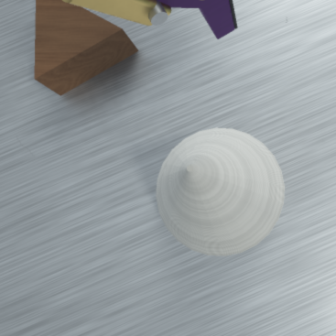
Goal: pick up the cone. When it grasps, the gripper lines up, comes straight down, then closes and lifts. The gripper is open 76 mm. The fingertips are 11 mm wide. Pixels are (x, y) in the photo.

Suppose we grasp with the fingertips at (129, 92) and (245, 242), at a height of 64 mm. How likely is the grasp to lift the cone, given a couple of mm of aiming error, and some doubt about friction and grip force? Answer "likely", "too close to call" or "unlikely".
too close to call
